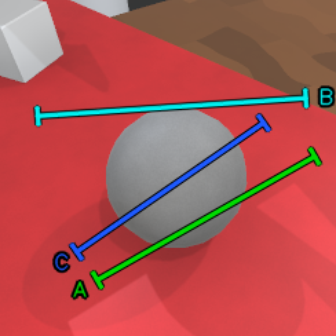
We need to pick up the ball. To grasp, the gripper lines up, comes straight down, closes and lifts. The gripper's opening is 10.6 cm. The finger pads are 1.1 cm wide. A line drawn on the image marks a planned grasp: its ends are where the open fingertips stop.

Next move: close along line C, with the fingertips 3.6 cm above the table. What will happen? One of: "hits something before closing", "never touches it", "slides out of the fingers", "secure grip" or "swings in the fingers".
secure grip
